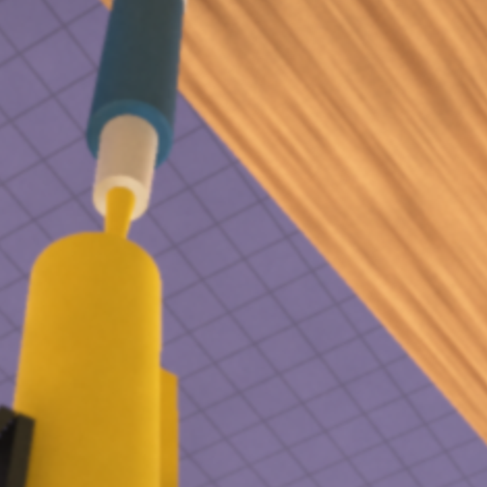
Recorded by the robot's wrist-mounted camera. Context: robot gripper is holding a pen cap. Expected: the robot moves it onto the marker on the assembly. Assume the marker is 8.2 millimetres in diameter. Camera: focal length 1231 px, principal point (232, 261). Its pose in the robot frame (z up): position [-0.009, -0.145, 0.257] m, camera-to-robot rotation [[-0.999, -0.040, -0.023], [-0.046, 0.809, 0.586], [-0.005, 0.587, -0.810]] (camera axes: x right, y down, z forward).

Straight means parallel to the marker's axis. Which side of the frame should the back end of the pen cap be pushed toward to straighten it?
Left
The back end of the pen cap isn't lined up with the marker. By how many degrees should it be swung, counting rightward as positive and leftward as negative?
-3°
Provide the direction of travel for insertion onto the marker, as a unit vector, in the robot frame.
[0.00, 0.00, -1.00]
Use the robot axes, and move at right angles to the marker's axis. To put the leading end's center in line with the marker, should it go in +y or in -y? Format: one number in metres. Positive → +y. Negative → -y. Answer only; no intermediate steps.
0.0144
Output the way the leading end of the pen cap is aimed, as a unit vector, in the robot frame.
[0.05, -0.05, -1.00]
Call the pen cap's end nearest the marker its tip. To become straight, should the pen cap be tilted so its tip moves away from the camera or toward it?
It should be tilted so its tip moves away from the camera.
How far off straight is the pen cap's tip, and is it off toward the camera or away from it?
2°, toward the camera
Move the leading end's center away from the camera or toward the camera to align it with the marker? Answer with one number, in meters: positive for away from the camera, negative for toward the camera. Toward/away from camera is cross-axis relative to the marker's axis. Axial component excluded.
0.0143
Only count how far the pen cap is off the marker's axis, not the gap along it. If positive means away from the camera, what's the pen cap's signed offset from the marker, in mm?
-14.3 mm
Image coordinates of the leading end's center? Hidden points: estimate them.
(95, 281)
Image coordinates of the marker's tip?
(114, 243)
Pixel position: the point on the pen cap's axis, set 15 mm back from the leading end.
(88, 383)
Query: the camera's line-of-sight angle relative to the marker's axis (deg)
36
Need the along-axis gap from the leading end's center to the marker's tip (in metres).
0.0272
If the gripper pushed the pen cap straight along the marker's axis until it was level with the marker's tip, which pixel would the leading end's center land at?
(117, 146)
